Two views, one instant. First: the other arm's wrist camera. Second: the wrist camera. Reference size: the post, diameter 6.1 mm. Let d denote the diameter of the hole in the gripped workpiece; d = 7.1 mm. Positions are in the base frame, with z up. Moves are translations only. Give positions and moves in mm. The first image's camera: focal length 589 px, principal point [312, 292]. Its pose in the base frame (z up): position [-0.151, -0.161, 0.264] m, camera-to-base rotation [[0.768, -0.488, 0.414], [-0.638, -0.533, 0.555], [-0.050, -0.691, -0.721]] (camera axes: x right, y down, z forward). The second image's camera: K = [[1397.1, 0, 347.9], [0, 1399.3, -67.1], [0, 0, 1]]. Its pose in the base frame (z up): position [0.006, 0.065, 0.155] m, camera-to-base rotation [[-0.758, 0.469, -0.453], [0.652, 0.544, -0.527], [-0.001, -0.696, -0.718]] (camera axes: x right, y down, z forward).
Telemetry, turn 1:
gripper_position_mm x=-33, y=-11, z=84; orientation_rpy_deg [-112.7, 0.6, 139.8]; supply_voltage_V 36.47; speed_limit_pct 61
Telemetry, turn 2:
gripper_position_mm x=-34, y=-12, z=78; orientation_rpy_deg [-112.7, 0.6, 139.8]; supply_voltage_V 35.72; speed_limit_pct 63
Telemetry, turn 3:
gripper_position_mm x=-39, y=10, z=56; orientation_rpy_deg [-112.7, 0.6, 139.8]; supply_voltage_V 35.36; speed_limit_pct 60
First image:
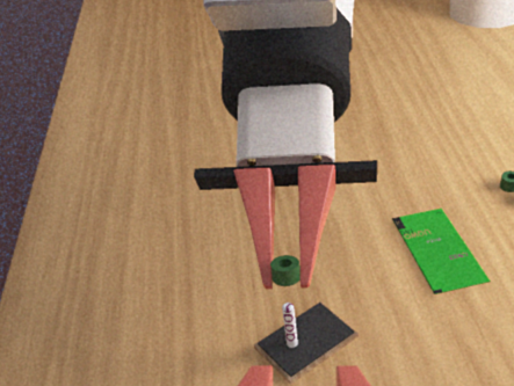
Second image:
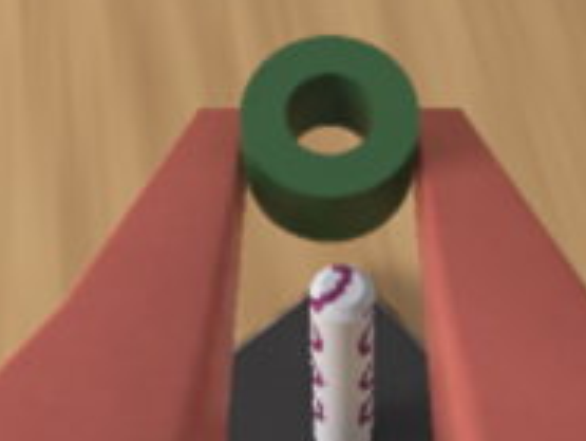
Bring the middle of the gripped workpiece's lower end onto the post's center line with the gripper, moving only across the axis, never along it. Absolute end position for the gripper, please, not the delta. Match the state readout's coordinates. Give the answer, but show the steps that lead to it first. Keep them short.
Now at x=-39, y=10, z=56
Move by x=-1, y=1, z=0
x: -39 - 1 = -40
y: 10 + 1 = 11
z: 56 + 0 = 56
So: x=-40, y=11, z=56
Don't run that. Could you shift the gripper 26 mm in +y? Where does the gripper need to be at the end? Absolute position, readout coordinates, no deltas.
x=-39, y=36, z=56
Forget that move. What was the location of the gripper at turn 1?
x=-33, y=-11, z=84
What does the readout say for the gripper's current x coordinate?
-39
